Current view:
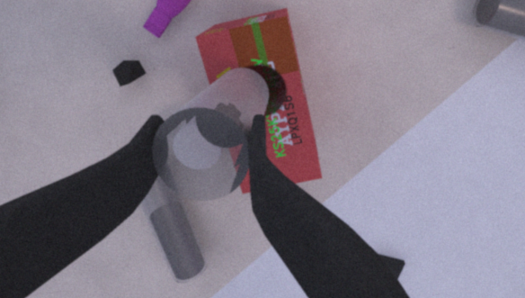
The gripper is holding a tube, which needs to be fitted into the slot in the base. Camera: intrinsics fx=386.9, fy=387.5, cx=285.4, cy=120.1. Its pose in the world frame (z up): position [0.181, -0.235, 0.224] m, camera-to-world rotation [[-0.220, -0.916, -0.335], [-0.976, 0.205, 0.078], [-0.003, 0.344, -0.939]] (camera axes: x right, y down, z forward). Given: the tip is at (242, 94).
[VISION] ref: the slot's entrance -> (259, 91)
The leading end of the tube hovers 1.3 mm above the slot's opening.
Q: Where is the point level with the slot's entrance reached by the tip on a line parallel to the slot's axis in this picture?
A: (242, 93)
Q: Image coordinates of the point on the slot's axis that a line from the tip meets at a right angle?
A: (259, 92)
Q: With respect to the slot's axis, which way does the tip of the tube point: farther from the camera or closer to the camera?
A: Farther
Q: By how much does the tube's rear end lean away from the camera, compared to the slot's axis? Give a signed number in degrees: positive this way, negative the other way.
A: -5
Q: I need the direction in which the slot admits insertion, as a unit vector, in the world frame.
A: [0.00, 0.00, -1.00]
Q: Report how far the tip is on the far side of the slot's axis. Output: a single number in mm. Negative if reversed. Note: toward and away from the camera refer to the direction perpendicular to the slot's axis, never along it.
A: 3.2
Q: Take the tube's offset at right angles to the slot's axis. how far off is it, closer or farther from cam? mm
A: farther, 3.2 mm
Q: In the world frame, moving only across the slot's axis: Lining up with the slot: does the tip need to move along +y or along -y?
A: -y
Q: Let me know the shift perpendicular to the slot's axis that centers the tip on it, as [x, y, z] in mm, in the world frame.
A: [-1.0, -7.8, 0.0]
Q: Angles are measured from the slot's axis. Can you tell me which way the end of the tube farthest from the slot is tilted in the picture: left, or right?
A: Left
